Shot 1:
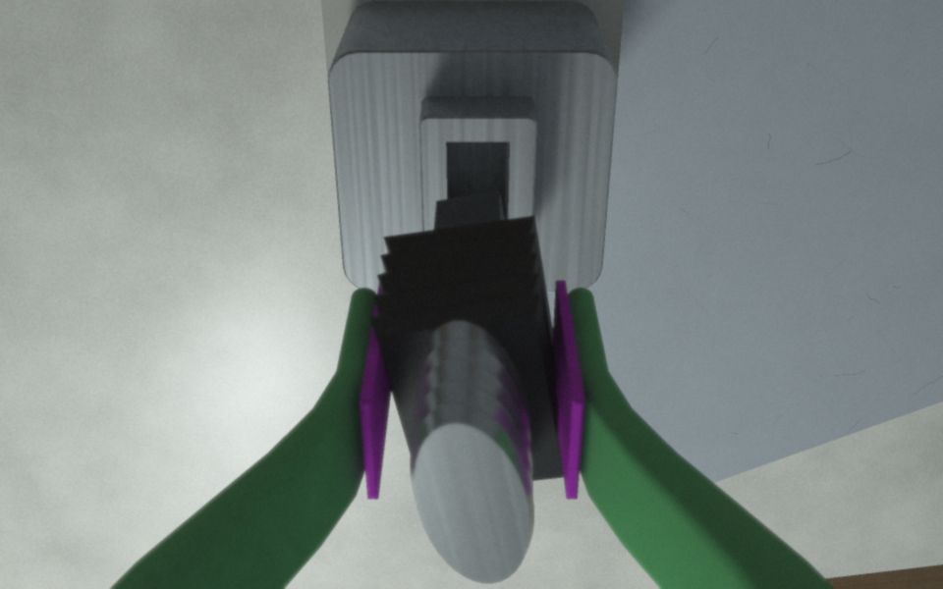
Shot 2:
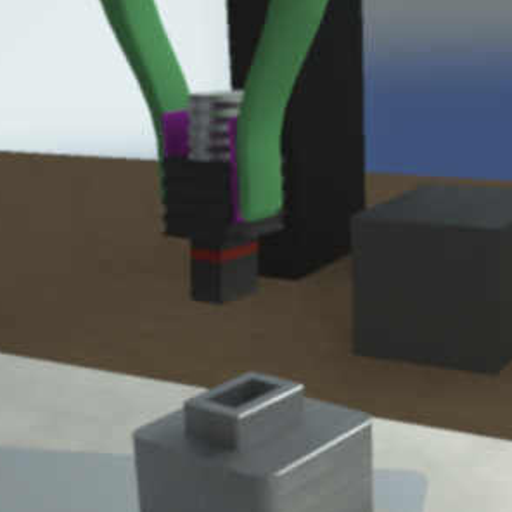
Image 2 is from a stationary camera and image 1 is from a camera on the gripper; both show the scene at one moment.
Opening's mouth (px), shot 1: (477, 193)
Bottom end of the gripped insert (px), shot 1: (478, 244)
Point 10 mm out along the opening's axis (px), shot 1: (478, 219)
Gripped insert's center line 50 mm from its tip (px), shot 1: (473, 499)
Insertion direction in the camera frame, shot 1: [0.00, -0.52, 0.85]
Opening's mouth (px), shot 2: (244, 392)
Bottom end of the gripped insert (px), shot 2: (224, 296)
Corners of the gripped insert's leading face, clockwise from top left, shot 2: (192, 300), (227, 287), (255, 292), (221, 305)
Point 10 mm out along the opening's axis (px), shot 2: (242, 358)
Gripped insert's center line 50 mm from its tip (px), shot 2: (224, 98)
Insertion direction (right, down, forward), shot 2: [0.03, 0.94, 0.34]
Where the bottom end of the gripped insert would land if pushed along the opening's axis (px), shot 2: (230, 399)
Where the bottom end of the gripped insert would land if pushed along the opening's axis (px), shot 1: (477, 165)
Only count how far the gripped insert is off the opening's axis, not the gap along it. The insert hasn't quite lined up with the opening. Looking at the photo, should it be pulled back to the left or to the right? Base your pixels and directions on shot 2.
It should be pulled back to the right.
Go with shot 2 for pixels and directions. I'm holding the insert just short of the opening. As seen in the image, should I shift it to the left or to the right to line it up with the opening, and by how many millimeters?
To the right, 3.6 mm
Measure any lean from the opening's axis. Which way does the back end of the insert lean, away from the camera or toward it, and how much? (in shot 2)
Away from the camera, 2 degrees.
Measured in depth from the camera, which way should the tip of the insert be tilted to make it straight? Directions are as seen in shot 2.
Away from the camera
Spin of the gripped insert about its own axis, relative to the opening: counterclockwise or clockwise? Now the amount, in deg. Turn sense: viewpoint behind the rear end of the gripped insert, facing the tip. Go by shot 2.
Counterclockwise, 10 degrees
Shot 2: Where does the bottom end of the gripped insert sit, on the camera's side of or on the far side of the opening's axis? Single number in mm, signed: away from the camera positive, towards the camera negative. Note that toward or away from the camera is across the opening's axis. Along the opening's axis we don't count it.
-4.0
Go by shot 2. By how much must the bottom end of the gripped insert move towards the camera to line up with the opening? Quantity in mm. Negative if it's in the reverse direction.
-4.0
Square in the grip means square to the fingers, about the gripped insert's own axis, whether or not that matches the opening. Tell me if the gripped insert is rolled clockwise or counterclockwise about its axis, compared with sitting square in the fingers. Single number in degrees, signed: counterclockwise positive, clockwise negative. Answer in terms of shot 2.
10
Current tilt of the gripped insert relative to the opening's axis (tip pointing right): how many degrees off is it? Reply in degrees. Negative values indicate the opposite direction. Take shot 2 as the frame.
-3
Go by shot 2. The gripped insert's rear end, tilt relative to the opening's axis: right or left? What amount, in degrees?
Right, 3 degrees
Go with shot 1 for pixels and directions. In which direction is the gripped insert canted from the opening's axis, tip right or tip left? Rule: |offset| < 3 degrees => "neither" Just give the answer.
neither
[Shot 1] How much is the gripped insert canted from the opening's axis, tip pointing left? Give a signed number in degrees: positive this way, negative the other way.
-1
